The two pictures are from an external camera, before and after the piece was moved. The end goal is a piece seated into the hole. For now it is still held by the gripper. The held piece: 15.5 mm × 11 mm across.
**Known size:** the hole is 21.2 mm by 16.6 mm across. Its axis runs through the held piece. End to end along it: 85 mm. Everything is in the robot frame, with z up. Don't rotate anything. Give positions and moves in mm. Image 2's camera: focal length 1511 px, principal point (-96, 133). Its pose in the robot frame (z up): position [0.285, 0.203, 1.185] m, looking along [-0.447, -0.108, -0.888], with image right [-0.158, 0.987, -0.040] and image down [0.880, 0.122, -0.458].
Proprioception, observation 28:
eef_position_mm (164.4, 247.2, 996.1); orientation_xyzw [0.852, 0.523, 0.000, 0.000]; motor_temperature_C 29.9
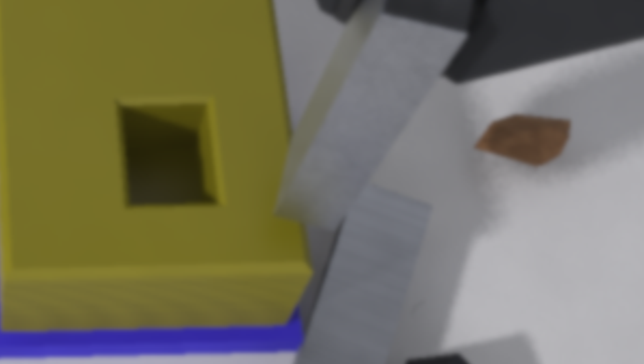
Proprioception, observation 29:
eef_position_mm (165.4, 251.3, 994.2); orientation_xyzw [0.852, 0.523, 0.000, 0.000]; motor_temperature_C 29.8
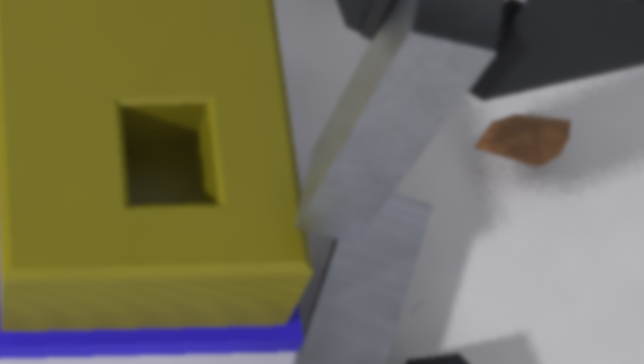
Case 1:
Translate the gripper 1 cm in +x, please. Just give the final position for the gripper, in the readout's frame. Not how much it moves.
(175.4, 251.3, 994.2)
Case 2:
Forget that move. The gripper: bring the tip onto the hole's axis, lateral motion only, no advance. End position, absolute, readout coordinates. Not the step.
(157.4, 221.7, 994.2)
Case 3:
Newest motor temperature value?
29.8 C
